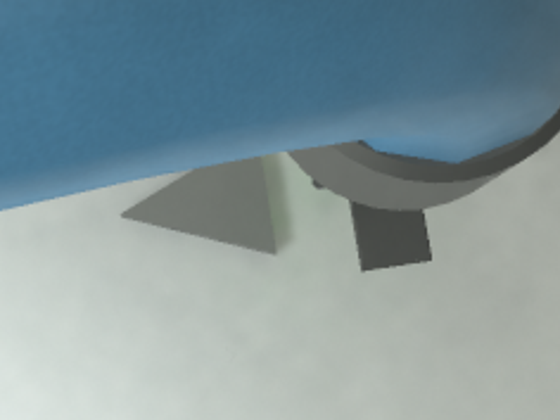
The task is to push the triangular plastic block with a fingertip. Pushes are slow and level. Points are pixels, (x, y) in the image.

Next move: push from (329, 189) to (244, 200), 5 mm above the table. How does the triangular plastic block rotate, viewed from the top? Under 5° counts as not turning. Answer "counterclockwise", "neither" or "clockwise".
neither
